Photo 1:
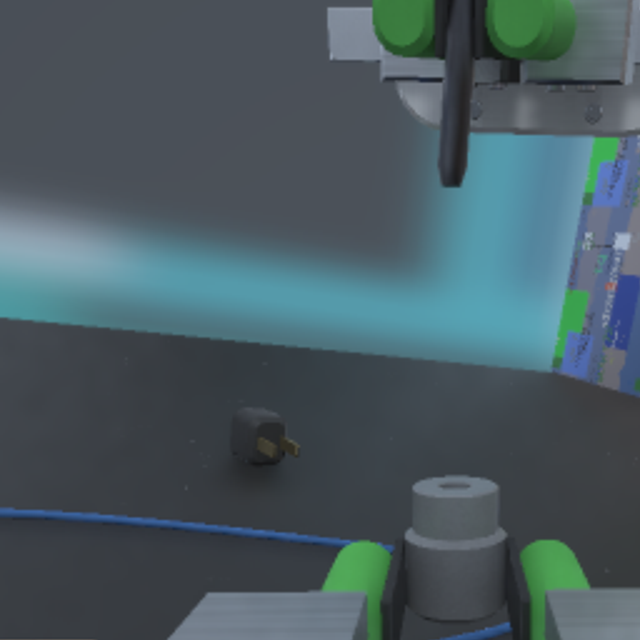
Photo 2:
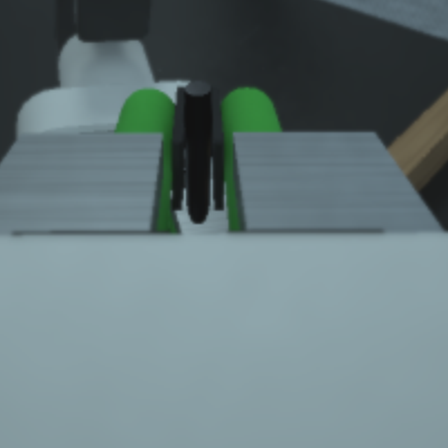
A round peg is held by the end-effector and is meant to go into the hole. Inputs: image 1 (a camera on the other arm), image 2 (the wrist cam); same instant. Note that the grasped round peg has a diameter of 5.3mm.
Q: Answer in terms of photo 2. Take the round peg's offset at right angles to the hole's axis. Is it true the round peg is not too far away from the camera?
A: Yes
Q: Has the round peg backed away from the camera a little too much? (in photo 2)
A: No
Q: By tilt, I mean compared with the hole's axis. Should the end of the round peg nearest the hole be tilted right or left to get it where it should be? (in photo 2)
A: left
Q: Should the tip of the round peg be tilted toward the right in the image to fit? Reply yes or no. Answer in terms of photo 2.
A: no
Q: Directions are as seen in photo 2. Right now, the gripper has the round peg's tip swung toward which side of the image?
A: Right
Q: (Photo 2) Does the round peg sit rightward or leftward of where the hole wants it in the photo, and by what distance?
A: Rightward, 2 mm
